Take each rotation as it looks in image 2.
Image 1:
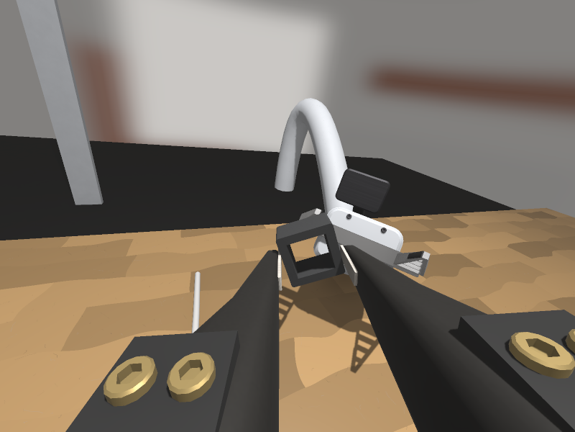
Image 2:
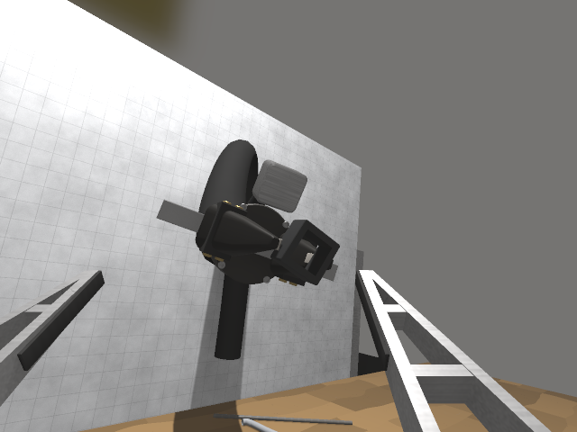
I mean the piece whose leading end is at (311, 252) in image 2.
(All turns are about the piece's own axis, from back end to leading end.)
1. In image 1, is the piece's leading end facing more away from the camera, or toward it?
Away
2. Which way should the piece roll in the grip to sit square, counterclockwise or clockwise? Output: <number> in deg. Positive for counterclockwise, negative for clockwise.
14
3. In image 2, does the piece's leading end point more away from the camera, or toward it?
Toward
